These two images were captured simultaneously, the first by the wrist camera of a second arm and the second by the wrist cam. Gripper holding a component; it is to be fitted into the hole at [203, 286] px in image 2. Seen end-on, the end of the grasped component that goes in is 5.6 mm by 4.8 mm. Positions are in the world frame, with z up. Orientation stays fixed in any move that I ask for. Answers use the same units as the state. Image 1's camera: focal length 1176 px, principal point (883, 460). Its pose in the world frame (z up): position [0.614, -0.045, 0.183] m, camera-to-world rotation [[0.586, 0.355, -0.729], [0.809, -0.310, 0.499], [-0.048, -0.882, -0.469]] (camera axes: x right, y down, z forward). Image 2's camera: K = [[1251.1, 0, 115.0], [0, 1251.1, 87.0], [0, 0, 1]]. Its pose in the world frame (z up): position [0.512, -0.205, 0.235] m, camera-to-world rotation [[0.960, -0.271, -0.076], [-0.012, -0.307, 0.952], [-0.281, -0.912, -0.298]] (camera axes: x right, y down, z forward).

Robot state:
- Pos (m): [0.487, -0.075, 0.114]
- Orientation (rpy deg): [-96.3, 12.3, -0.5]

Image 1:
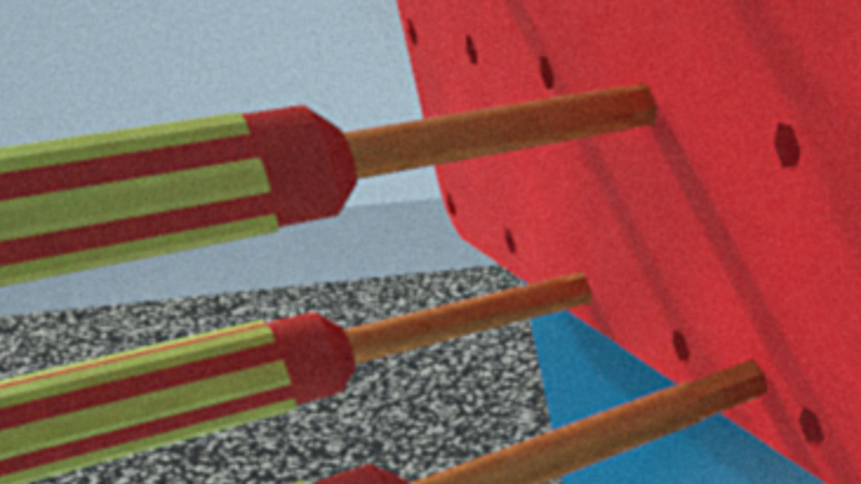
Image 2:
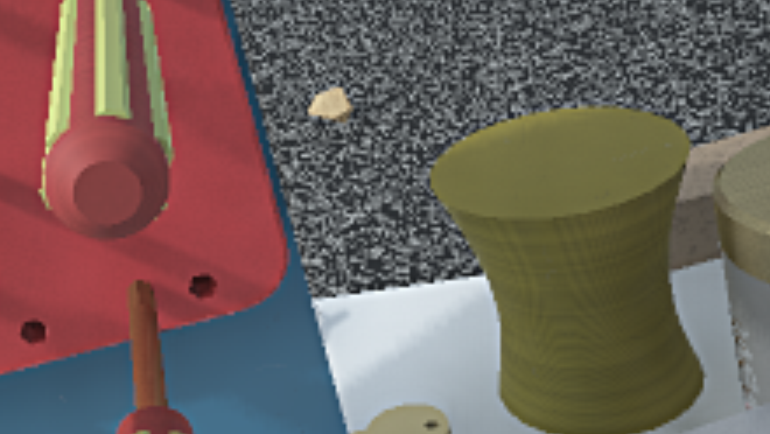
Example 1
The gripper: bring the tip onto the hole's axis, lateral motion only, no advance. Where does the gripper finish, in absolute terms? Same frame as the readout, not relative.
[0.499, -0.075, 0.111]
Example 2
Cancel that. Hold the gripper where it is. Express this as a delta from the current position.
[0.000, 0.000, 0.000]
